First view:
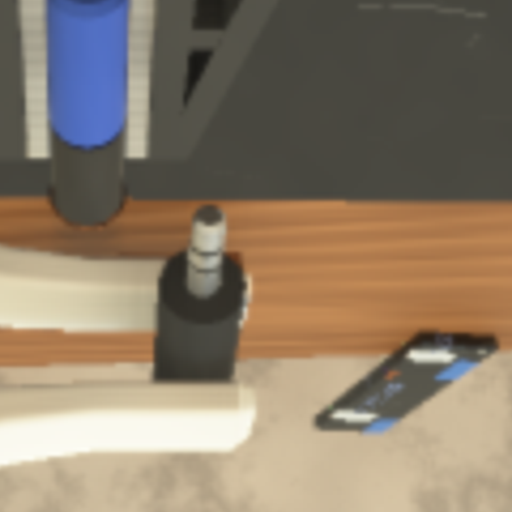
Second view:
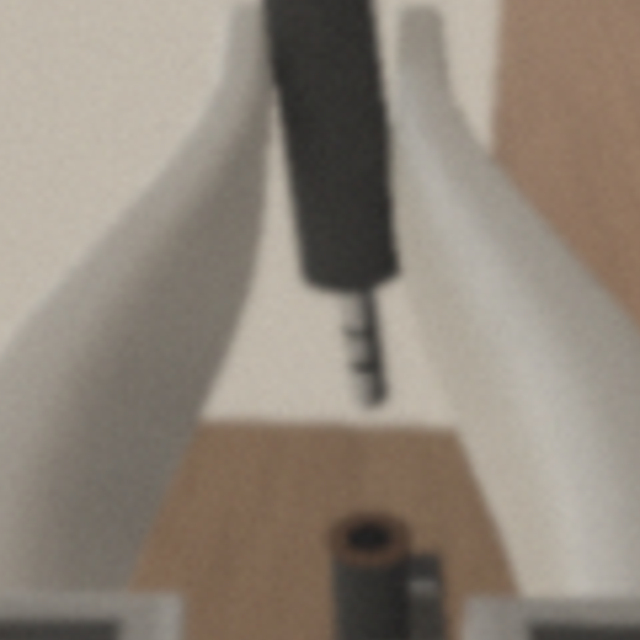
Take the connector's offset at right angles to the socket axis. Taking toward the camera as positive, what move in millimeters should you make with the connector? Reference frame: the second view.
12.4 mm

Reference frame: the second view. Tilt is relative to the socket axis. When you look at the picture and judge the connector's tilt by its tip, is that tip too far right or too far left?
The tip is too far right.

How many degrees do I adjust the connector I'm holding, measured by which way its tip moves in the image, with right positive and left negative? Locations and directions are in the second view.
-5.3°

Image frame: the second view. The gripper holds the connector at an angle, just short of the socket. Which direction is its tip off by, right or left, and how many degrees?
Right, 5.3 degrees
